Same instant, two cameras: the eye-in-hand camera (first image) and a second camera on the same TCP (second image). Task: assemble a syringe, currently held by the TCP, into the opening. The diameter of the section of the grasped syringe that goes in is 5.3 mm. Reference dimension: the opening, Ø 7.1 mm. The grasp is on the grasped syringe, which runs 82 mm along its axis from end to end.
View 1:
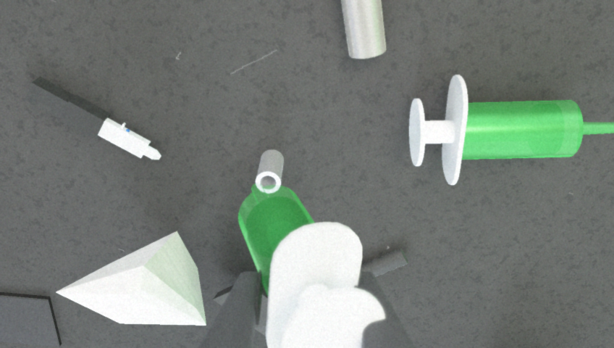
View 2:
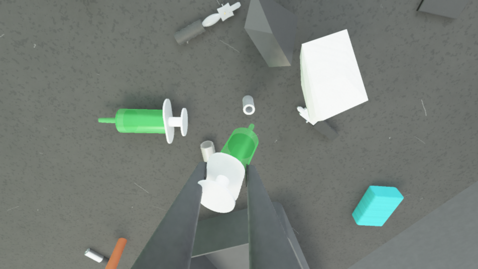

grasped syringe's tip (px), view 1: [256, 187]
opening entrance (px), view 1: [268, 182]
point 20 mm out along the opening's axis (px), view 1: [263, 209]
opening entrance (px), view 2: [249, 109]
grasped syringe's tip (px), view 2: [252, 125]
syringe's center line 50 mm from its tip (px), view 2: [232, 163]
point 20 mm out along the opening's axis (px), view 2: [250, 120]
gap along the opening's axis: 16 mm
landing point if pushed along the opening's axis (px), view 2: [250, 116]
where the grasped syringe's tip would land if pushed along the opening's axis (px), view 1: [261, 167]
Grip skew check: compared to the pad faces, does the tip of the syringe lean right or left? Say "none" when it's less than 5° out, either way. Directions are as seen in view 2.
right
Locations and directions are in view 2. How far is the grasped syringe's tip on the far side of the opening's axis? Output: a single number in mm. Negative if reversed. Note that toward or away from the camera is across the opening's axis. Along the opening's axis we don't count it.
8
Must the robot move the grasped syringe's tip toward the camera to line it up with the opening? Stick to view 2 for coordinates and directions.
yes
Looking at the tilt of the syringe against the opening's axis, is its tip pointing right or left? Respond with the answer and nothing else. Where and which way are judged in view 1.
left
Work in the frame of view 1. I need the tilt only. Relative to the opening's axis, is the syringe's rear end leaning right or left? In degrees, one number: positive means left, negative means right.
-19
